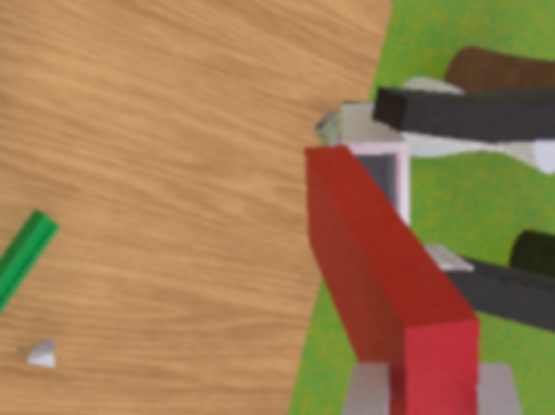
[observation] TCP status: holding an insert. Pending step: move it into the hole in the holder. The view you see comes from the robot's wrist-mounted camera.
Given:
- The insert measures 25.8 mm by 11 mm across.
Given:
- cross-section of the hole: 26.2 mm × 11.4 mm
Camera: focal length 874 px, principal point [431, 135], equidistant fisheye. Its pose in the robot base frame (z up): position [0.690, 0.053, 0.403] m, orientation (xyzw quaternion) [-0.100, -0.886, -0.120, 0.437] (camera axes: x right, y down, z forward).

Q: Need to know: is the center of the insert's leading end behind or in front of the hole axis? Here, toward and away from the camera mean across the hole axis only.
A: in front
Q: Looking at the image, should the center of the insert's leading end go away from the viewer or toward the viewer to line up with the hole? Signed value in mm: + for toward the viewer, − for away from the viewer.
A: -4
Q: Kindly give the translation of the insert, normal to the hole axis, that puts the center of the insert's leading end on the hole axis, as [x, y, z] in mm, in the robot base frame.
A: [-8.0, 4.6, 9.1]
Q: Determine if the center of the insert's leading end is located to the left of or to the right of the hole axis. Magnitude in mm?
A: left, 12 mm
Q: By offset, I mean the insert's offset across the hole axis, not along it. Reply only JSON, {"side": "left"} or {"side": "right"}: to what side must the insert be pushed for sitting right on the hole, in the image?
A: {"side": "right"}
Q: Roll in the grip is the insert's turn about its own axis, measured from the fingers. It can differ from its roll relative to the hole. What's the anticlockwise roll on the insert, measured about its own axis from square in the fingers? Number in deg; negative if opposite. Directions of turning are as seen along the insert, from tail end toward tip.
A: 0
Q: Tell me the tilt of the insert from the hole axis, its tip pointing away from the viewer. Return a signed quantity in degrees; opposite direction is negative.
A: 1
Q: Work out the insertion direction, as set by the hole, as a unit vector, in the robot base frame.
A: [-0.74, 0.05, -0.68]
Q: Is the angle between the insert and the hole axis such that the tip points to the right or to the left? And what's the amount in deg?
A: left, 10°
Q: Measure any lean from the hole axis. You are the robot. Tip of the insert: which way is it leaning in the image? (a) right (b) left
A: b
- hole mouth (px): [375, 202]
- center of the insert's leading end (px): [327, 194]
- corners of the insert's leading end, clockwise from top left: [304, 147], [346, 144], [349, 239], [308, 242]
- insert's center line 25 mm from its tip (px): [344, 225]
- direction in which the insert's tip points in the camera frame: [-0.27, -0.22, 0.94]
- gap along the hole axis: 3 mm
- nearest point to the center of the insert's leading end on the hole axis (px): [375, 206]
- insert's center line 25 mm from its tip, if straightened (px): [325, 227]
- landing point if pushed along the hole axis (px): [327, 190]
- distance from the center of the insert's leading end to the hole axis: 13 mm
